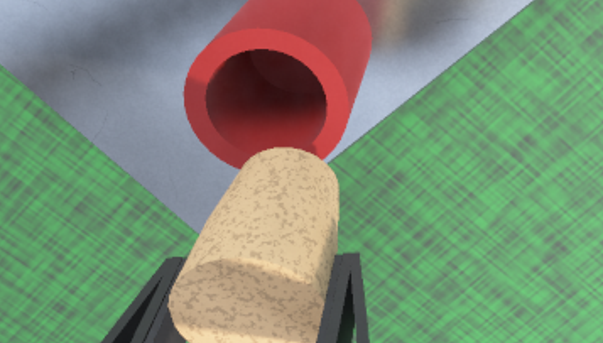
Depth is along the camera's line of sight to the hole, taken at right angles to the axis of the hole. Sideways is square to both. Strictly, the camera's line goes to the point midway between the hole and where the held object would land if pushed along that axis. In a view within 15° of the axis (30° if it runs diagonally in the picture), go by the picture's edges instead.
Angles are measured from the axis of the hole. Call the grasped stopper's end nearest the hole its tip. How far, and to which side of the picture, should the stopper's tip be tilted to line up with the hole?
4.3° to the right
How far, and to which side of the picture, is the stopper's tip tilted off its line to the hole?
4.3° to the left
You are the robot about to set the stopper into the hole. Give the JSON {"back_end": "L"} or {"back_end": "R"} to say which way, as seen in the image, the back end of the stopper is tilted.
{"back_end": "R"}
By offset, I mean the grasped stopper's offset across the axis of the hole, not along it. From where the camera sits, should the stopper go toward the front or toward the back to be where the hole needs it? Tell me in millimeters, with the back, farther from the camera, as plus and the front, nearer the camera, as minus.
-10.4 mm
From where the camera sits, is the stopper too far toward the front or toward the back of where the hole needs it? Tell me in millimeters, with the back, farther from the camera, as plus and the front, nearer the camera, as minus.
+10.4 mm
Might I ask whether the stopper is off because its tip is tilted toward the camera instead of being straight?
Yes
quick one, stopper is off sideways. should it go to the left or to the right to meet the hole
to the left
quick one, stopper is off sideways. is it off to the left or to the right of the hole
to the right
